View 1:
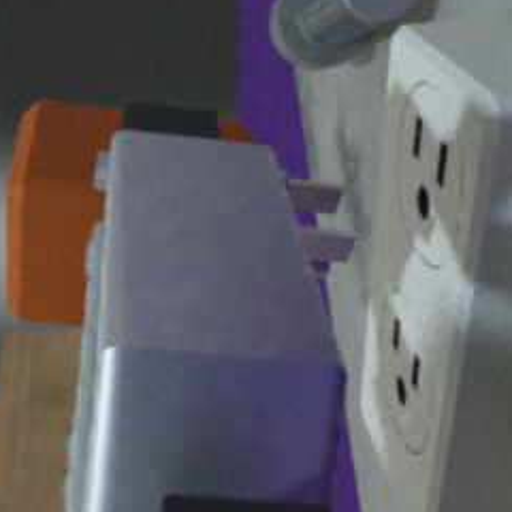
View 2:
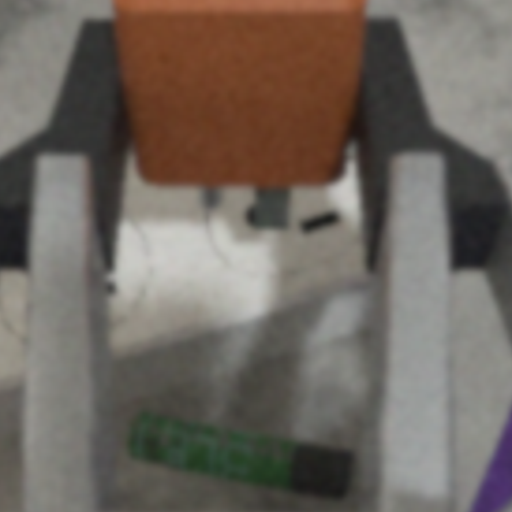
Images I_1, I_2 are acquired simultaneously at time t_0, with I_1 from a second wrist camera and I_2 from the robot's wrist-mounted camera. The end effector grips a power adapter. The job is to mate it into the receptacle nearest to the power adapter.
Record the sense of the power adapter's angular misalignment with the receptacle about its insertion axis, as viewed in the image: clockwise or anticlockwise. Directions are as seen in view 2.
clockwise
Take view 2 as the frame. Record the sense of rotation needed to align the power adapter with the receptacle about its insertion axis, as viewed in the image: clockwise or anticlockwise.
anticlockwise
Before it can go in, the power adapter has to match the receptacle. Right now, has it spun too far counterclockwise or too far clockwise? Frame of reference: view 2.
clockwise
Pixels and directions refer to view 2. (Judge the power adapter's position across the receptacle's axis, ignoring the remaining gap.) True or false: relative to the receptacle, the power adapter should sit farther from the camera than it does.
True
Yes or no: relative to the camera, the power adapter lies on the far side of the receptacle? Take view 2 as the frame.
No
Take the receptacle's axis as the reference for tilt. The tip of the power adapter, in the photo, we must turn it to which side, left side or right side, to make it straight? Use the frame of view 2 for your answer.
right
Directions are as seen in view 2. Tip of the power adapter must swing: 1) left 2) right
2
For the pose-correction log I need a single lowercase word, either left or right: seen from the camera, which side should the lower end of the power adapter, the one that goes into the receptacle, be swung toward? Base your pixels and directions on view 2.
right
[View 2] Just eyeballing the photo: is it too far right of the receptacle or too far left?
It's too far left.
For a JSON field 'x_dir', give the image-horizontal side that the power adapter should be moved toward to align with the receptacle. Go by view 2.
right
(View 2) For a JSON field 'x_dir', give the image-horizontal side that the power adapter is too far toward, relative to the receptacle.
left
